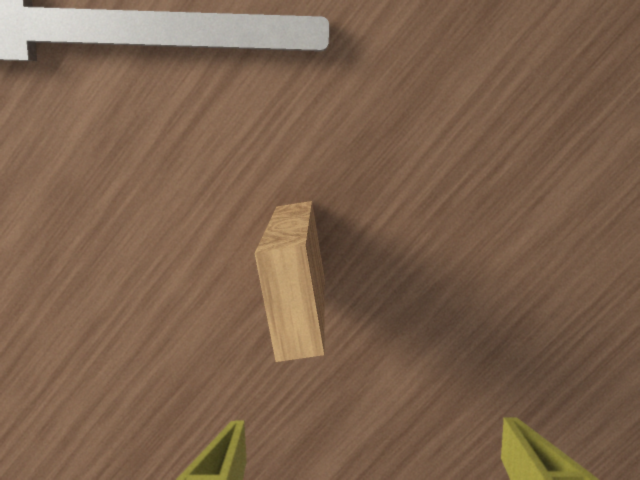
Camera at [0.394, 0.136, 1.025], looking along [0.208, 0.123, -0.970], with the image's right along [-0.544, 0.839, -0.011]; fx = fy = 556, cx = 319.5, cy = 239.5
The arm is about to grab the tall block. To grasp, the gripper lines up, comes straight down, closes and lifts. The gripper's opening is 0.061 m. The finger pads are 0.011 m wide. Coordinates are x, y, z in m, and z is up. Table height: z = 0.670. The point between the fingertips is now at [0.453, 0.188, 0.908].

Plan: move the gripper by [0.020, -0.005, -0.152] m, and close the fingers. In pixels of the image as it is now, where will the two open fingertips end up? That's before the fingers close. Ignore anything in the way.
[259, 288] and [379, 287]

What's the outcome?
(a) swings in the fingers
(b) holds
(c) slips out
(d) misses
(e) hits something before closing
b

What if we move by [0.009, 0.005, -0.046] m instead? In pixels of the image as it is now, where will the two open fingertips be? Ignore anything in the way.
[264, 384] and [454, 381]

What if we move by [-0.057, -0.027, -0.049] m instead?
[290, 156] and [497, 153]
